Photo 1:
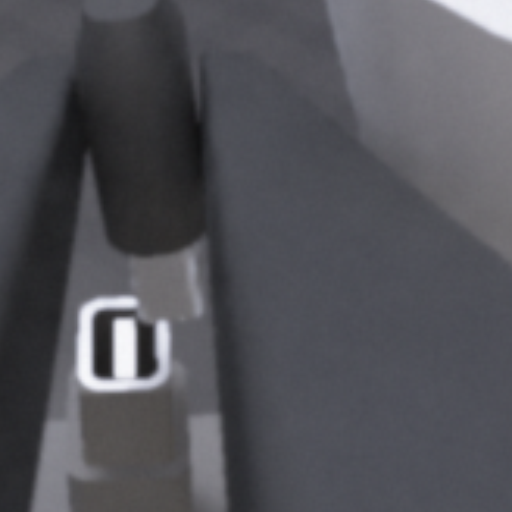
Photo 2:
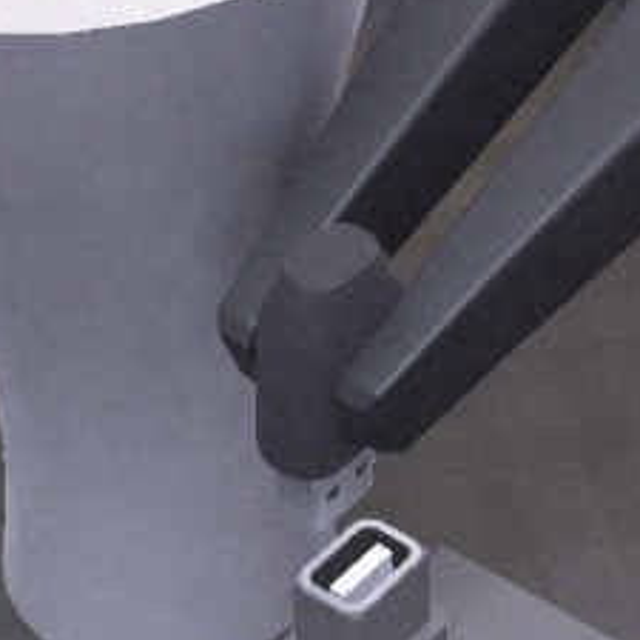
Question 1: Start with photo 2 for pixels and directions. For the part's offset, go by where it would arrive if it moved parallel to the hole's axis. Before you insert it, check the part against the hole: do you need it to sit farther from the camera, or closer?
Closer
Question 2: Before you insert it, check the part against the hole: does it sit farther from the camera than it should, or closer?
Farther
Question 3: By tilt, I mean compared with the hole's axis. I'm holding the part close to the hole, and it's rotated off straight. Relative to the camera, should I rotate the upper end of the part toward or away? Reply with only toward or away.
away
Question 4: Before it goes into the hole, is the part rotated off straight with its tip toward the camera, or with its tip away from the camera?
It's rotated with its tip away from the camera.
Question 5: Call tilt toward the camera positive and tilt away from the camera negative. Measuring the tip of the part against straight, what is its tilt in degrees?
-5°
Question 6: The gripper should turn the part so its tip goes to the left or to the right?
So the tip goes to the right.
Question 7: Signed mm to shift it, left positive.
-4.0 mm
